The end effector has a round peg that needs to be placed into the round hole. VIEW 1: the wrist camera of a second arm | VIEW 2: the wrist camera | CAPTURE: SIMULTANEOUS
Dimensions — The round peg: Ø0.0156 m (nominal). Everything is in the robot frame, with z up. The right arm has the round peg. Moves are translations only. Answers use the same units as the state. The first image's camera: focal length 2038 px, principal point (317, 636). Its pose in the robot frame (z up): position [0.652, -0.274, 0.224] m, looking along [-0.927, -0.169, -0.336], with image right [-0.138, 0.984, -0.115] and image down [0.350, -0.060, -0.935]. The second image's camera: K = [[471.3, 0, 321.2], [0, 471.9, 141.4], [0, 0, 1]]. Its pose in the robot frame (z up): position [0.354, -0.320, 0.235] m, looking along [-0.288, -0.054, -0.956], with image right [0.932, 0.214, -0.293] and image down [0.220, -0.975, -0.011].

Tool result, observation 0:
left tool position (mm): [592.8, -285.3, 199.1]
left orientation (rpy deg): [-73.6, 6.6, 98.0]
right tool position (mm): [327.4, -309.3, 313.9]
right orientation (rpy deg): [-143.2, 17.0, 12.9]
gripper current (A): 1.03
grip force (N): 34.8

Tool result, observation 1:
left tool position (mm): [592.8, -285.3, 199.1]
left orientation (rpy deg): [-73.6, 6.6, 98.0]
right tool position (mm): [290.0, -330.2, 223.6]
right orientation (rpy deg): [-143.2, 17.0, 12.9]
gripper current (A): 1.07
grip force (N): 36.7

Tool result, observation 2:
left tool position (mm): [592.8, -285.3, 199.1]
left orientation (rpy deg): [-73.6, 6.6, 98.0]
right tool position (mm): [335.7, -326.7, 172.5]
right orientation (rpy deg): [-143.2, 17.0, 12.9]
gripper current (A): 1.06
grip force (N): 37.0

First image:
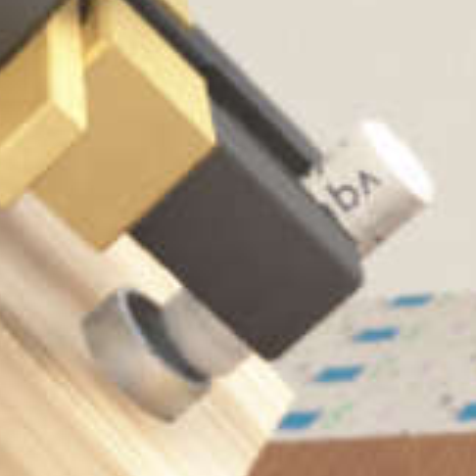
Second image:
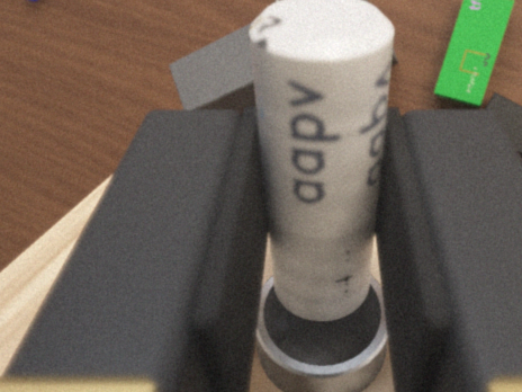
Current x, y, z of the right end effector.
[335.7, -326.7, 172.5]

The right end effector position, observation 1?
[290.0, -330.2, 223.6]
